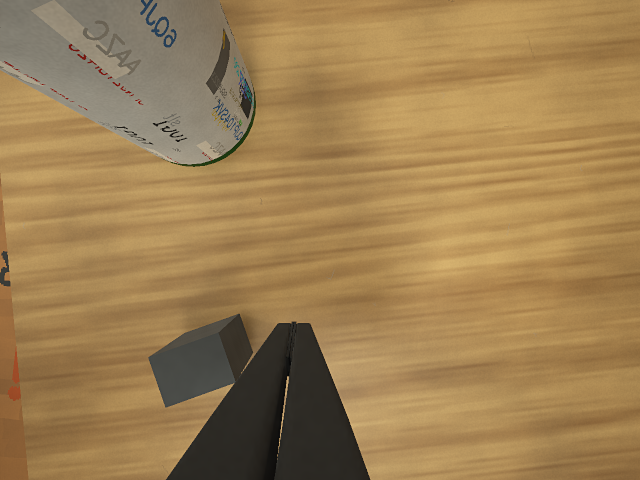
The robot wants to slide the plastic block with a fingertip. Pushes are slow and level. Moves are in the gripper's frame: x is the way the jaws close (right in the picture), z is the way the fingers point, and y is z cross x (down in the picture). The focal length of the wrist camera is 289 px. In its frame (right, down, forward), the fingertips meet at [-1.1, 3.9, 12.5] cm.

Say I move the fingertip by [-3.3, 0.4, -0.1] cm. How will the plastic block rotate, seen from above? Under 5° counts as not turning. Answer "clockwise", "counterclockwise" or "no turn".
counterclockwise
